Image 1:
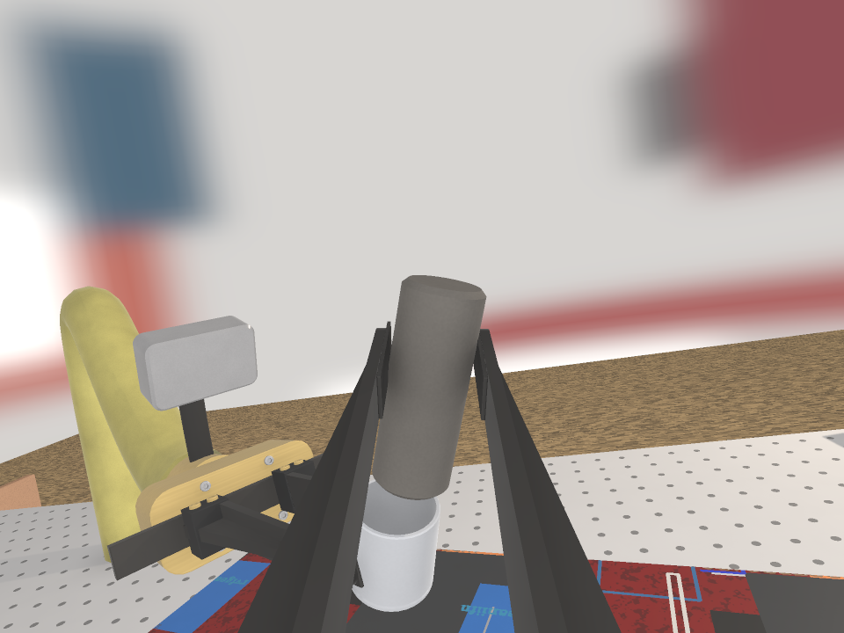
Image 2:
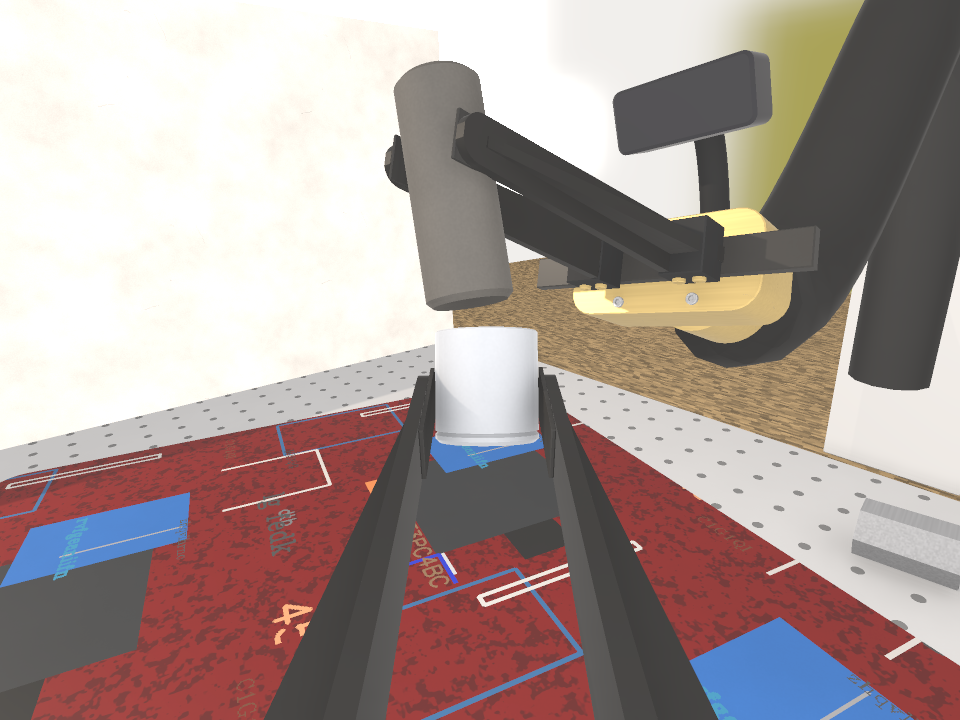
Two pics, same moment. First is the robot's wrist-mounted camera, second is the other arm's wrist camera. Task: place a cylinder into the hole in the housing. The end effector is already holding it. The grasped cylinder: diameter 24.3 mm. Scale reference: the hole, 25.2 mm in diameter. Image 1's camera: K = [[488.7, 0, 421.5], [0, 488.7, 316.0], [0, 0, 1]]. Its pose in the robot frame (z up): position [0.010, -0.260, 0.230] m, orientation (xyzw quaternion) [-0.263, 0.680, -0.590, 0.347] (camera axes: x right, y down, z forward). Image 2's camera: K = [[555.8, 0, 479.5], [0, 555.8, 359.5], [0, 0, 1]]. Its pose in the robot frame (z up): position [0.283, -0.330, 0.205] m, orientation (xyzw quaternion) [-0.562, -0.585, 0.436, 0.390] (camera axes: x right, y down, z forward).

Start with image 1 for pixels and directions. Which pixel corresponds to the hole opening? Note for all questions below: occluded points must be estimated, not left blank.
(396, 504)
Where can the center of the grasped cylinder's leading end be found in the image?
(410, 479)
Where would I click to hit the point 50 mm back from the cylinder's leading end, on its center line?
(437, 325)
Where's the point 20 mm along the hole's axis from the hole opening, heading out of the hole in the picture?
(399, 449)
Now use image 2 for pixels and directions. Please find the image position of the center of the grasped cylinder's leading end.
(470, 303)
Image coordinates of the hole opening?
(486, 331)
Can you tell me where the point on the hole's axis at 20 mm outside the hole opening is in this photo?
(485, 259)
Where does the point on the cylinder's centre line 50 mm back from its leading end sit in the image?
(443, 126)
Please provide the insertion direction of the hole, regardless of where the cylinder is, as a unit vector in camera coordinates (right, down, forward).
[0.01, 1.00, -0.05]
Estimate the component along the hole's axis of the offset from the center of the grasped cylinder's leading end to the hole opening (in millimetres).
7.9 mm
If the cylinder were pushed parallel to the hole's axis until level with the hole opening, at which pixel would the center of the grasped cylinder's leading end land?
(470, 332)
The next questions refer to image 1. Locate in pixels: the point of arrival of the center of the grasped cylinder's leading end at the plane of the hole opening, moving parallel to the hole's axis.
(408, 500)
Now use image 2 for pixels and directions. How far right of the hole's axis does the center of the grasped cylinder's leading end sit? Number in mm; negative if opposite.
-4.2
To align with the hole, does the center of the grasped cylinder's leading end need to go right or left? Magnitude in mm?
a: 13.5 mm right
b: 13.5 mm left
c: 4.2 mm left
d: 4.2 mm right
d
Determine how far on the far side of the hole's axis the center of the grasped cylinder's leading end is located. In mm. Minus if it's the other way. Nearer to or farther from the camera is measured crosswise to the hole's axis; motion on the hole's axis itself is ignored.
1.2
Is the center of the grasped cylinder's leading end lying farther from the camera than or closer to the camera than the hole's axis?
Farther
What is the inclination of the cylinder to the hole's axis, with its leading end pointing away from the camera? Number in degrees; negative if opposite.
1
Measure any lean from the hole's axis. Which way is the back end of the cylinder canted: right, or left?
It's canted left.
